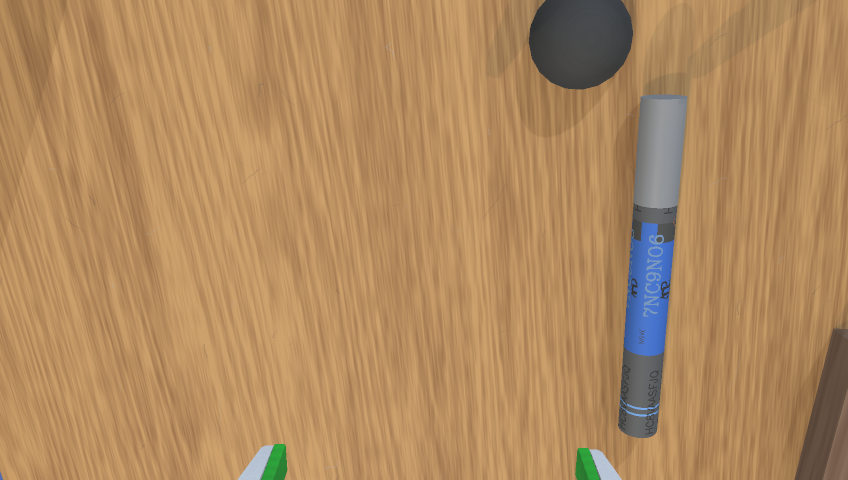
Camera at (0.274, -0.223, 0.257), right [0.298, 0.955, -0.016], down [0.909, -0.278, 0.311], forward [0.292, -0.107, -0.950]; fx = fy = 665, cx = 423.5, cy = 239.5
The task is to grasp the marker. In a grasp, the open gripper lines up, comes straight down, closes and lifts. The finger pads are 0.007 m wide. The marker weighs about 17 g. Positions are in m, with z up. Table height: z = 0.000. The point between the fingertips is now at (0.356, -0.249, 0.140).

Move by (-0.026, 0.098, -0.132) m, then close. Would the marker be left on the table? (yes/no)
no

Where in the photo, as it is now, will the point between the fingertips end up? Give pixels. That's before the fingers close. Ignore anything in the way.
(666, 112)

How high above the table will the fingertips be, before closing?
0.008 m

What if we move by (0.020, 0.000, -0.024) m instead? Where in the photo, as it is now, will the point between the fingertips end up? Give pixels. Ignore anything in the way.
(454, 463)

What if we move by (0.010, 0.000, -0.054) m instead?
(442, 370)
